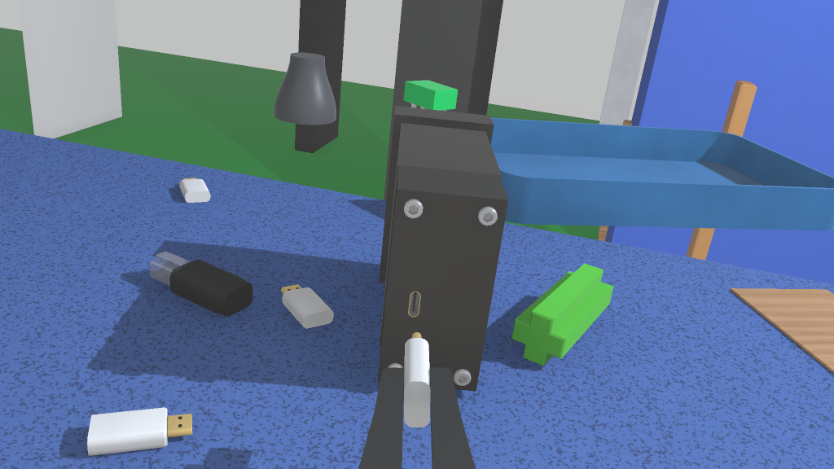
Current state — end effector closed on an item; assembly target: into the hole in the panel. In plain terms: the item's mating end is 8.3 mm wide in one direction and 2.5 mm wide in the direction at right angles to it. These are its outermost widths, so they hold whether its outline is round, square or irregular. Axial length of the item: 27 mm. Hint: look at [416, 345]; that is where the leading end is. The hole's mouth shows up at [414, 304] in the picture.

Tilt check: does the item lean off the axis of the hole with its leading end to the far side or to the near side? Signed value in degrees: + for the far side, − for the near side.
1

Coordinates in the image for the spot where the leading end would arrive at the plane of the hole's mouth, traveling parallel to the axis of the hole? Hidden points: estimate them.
[416, 291]

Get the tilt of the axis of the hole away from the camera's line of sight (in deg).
29

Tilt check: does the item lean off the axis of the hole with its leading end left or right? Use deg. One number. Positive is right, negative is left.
0

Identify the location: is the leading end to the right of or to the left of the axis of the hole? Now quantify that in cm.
0.1 cm right

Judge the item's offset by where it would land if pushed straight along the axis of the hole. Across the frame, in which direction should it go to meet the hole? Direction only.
left

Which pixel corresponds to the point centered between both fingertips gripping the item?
[417, 374]

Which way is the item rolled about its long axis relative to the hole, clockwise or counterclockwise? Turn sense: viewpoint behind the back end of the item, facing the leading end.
Counterclockwise

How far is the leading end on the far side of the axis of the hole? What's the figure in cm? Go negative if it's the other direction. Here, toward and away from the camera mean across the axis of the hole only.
-0.5

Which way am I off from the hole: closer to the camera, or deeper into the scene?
Closer to the camera.

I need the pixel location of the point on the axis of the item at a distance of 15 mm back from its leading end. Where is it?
[416, 375]

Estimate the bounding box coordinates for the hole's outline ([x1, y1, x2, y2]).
[409, 292, 420, 316]

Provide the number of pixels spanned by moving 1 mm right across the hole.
3.1

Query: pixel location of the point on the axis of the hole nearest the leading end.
[414, 359]

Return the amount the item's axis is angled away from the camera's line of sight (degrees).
31

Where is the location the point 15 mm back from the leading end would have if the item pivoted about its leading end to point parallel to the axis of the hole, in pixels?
[416, 376]

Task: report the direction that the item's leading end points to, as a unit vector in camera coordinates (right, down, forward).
[0.00, -0.37, 0.93]

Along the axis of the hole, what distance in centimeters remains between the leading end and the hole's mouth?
3.2 cm
